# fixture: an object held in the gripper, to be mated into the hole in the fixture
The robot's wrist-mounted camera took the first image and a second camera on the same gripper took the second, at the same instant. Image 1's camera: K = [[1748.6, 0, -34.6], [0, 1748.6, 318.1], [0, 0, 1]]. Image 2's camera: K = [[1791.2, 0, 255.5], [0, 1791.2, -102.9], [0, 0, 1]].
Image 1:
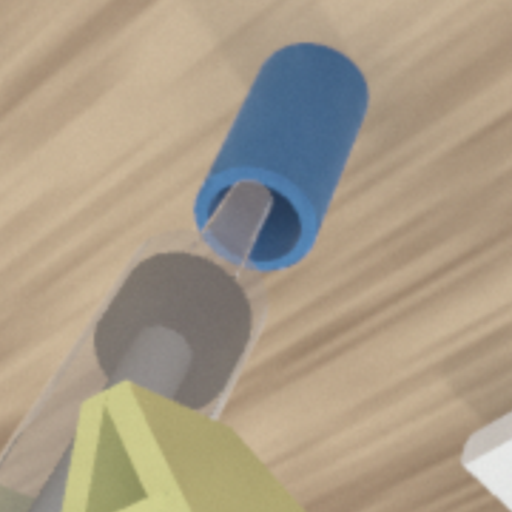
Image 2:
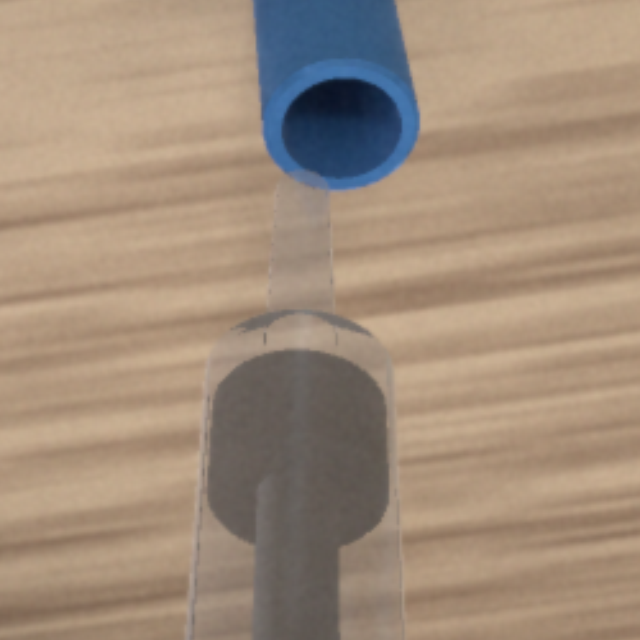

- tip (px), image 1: [250, 198]
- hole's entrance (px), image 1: [253, 222]
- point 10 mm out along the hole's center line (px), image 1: [223, 291]
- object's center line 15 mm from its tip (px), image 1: [200, 285]
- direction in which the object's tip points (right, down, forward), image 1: [0.38, -0.50, 0.78]
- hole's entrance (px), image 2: [341, 128]
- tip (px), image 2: [302, 190]
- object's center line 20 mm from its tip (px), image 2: [299, 420]
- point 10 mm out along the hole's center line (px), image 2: [354, 217]
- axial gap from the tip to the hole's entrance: 2.5 mm
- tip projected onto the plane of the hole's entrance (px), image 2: [300, 168]
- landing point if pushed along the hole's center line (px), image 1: [258, 182]
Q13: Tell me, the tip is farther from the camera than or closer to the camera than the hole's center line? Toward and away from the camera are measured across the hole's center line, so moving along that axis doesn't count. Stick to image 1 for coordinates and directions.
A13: closer
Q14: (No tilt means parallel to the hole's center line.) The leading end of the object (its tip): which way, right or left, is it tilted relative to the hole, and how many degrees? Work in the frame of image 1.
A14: Right, 3°
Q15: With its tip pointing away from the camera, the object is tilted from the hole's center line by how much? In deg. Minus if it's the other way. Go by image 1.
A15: 7
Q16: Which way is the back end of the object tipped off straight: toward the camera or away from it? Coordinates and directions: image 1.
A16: The back end is tipped toward the camera.
